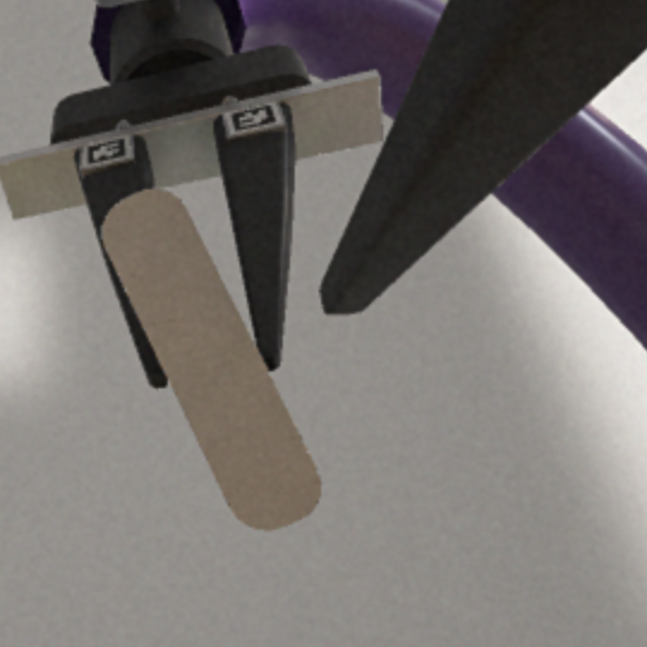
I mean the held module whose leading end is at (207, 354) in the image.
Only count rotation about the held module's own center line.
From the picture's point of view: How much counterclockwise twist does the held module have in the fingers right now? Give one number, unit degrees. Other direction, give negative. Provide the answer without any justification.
16
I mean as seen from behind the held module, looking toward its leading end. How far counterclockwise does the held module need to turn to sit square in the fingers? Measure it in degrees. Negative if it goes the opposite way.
16
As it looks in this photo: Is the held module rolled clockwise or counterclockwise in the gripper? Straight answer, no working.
counterclockwise
